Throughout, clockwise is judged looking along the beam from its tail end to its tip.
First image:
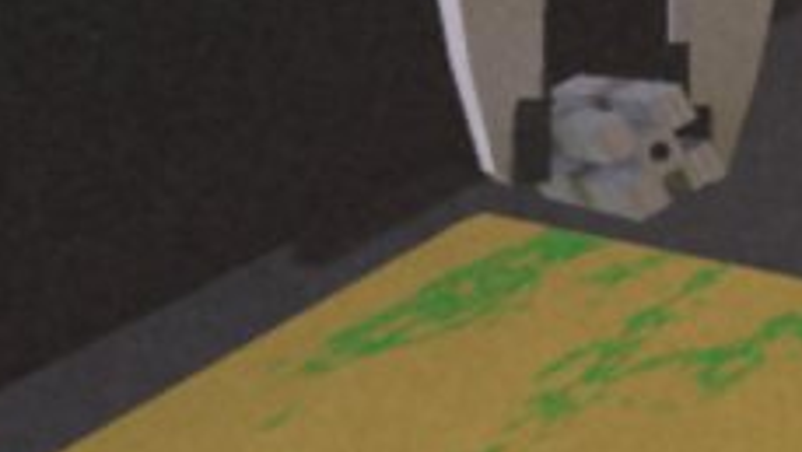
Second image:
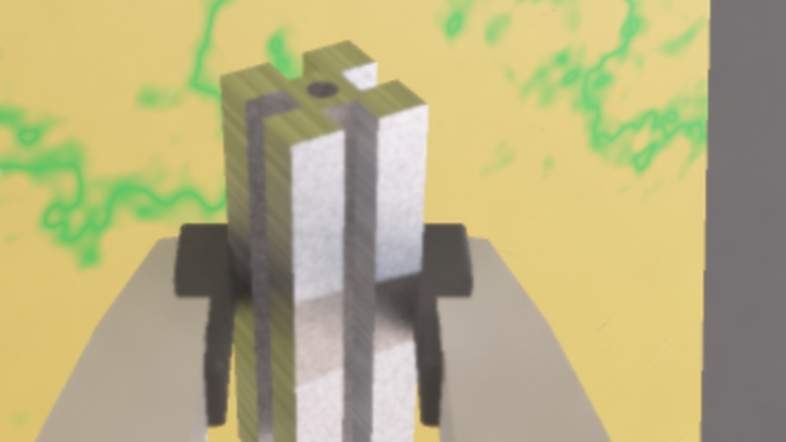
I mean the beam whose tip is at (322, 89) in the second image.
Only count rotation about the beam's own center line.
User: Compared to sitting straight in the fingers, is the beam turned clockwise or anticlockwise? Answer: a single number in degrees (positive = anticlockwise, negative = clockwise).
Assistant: -30

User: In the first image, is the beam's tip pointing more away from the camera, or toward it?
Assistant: Toward
